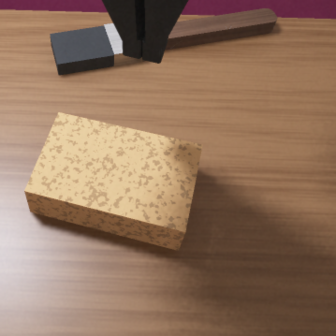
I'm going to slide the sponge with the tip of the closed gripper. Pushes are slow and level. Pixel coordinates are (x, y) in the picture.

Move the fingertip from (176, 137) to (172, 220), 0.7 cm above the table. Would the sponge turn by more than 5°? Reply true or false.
true
